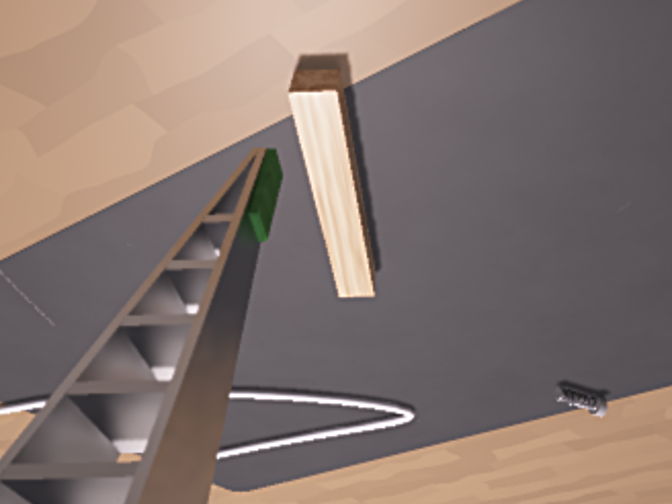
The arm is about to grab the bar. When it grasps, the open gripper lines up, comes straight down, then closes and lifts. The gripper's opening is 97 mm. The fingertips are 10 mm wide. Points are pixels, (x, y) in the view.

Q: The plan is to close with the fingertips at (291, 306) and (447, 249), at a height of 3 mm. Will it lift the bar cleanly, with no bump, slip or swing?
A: No.
